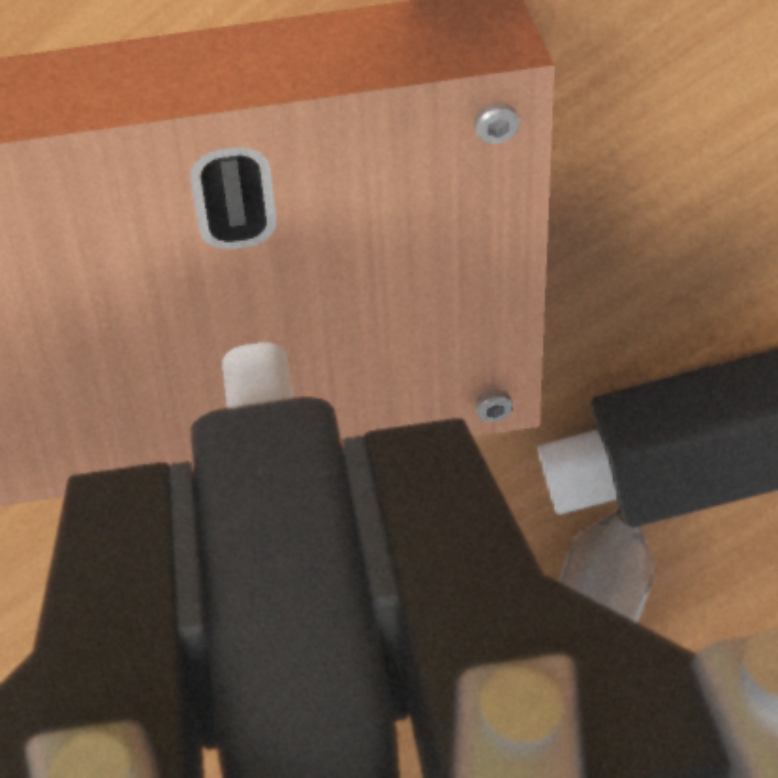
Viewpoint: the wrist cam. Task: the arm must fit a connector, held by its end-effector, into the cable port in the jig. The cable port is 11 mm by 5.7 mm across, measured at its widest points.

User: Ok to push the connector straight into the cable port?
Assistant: Yes. It's lined up and straight, so push it straight in.

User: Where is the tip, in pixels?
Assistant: (258, 385)

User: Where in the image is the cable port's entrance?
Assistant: (234, 199)

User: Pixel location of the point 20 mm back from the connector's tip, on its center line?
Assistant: (288, 604)

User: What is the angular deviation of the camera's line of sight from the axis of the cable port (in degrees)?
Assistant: 42°

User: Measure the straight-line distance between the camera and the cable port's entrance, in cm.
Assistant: 13.2 cm

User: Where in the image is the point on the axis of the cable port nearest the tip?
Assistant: (259, 386)

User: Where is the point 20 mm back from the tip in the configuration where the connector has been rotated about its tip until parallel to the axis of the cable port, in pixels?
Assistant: (288, 605)

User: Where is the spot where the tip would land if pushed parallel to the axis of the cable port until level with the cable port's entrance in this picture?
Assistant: (232, 198)

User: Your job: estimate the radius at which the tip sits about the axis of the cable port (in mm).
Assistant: 0 mm
